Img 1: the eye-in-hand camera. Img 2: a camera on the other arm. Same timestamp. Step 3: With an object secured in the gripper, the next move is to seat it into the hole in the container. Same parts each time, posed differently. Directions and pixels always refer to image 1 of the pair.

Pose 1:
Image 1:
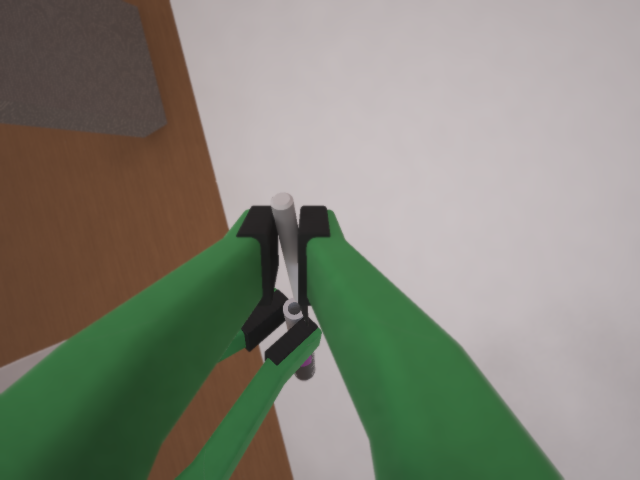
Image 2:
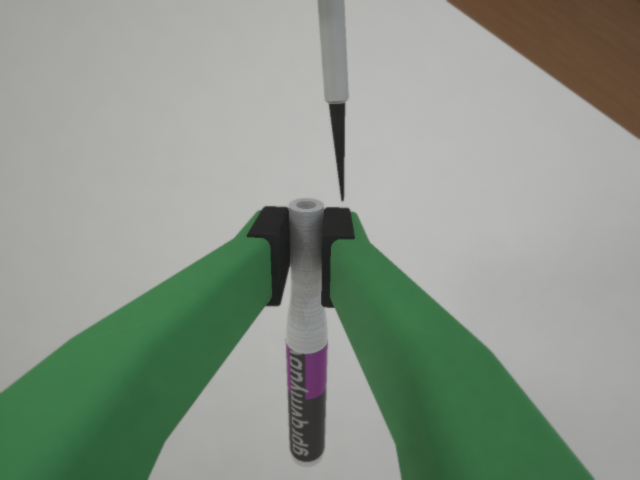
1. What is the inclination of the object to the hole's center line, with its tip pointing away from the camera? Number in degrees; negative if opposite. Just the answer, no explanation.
-5
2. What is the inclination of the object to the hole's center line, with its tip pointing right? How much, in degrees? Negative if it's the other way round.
+2
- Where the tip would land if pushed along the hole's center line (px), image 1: (308,327)

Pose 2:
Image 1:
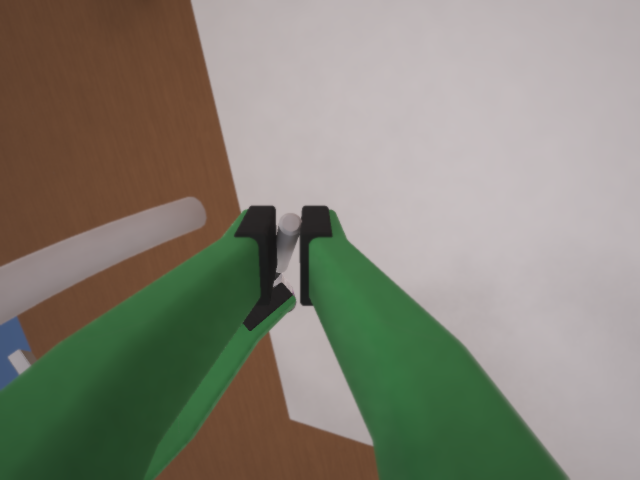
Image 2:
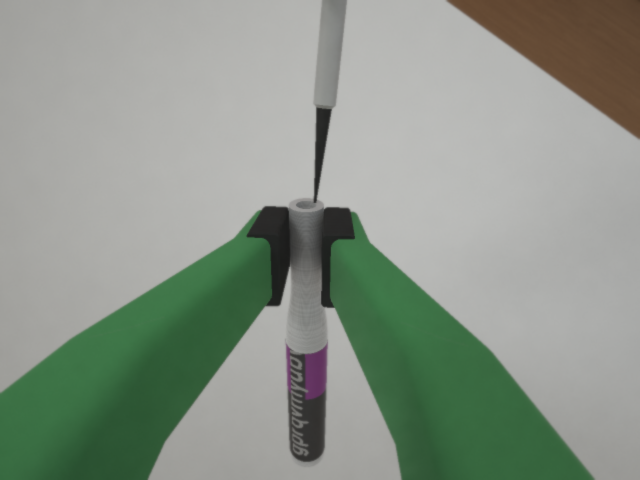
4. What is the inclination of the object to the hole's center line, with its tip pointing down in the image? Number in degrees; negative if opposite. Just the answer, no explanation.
0
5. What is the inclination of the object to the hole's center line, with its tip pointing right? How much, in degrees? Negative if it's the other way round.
-7
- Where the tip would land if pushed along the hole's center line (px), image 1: (276,277)

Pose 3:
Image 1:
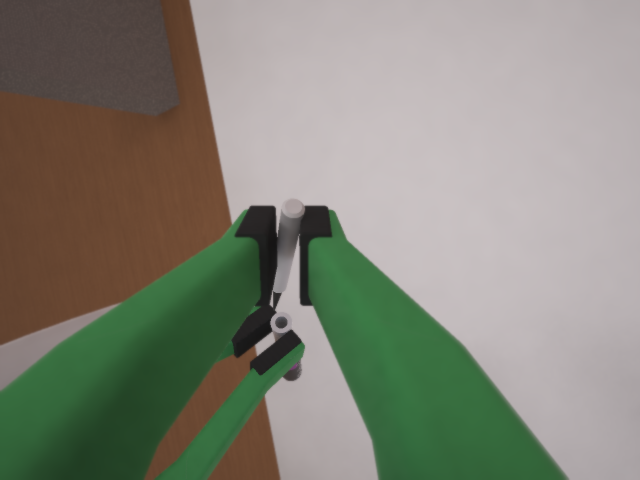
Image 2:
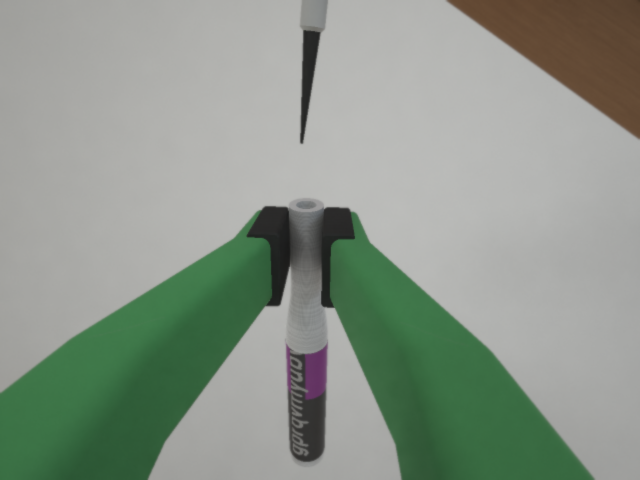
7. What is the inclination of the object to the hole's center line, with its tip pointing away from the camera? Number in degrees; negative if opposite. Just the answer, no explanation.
+2
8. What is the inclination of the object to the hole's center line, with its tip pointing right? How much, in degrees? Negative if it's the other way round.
-8
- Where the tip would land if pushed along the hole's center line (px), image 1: (277,322)

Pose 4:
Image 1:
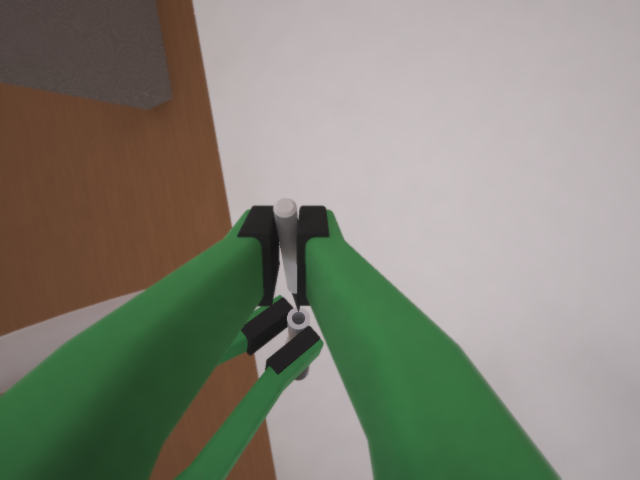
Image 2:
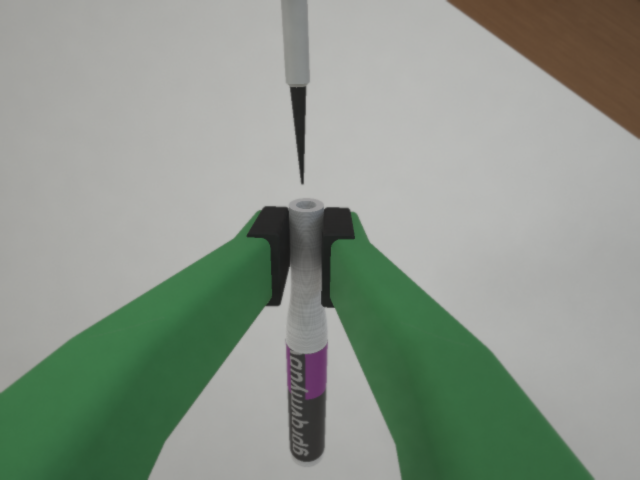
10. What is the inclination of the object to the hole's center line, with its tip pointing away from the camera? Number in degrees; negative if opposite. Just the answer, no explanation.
0
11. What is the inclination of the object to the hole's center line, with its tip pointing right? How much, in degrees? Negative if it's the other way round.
+3
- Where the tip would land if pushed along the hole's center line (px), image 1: (298,314)

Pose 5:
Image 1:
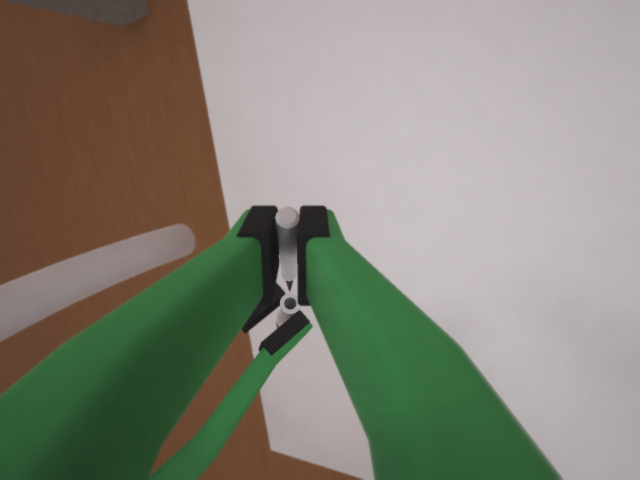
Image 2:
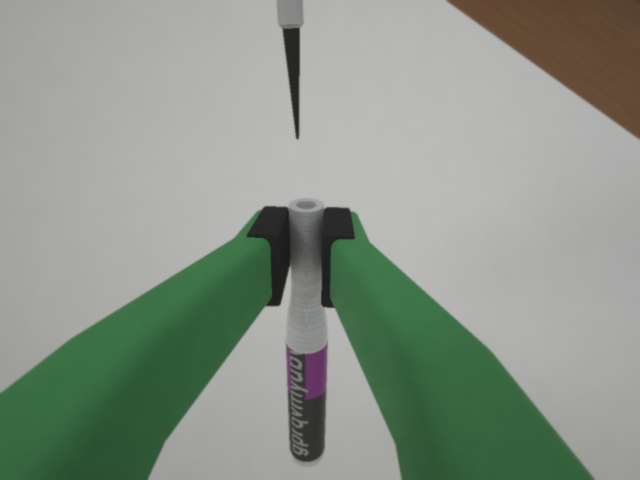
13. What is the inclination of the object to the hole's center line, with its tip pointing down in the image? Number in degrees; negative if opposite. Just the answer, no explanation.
+2
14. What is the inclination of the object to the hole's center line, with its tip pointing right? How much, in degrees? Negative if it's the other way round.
+2
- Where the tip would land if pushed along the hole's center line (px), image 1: (288,298)
